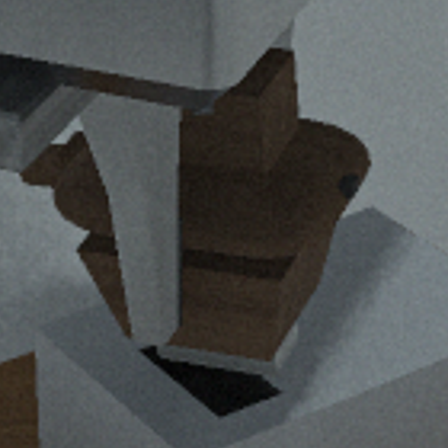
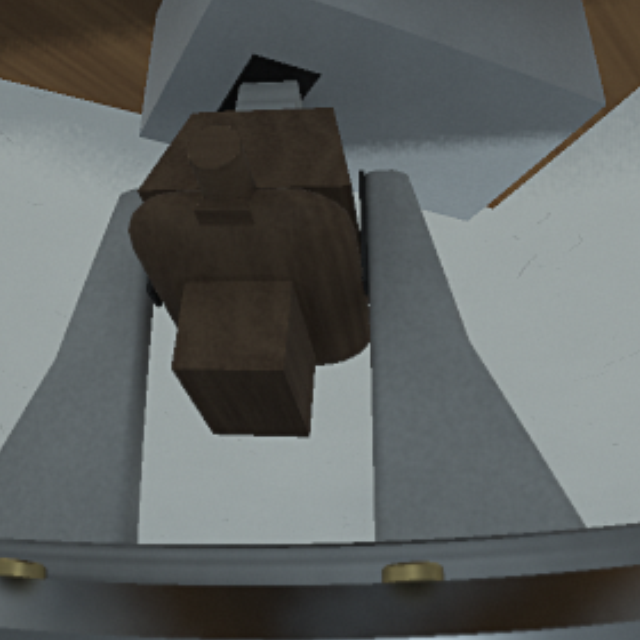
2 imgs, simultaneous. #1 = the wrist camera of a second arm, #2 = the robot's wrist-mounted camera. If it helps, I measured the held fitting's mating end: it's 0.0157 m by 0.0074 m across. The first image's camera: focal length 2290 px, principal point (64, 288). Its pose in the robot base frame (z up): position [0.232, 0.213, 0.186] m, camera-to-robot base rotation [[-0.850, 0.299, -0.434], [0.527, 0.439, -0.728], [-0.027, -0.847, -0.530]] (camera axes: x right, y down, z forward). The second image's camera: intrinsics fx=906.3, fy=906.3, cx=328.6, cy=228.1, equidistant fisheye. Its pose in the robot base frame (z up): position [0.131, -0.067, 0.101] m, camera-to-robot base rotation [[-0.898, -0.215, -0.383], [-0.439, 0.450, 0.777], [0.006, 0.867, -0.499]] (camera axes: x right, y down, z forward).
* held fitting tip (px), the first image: (227, 351)
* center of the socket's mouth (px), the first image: (209, 371)
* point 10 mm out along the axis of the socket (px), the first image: (209, 303)
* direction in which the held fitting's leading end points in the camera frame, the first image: [0.12, 0.83, 0.55]
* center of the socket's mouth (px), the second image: (260, 103)
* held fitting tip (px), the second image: (279, 120)
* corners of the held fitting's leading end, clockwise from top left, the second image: (242, 83), (297, 81), (313, 155), (263, 156)
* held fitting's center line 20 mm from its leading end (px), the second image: (263, 249)
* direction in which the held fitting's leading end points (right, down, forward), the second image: [0.06, -0.83, 0.55]
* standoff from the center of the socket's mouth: 2 mm
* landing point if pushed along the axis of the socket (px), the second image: (279, 109)
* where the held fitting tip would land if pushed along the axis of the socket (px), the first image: (227, 364)

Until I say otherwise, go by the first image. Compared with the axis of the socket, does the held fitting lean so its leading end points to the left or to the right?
right

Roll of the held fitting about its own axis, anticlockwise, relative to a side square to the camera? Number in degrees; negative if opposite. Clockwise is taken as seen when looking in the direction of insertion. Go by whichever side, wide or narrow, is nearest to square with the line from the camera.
-25

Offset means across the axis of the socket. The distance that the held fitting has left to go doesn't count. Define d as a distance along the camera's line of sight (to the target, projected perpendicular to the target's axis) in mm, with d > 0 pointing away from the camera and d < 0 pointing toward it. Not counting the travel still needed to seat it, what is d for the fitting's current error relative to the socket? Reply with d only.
2

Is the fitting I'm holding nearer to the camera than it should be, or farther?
It's farther than it should be.

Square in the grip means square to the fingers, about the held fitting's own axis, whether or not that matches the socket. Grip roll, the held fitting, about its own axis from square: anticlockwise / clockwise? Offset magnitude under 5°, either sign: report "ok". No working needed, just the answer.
ok

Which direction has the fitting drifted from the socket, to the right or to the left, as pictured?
It has drifted to the right.

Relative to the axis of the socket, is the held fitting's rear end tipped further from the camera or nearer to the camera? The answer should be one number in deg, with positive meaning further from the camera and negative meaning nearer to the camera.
-2

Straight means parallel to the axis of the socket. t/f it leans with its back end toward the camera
true

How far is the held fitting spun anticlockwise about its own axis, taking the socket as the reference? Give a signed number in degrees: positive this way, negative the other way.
+33

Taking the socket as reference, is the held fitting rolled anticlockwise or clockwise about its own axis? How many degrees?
33° anticlockwise

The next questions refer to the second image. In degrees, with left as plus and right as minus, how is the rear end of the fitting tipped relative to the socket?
+4°

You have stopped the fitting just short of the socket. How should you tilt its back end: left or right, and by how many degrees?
Right, 4°
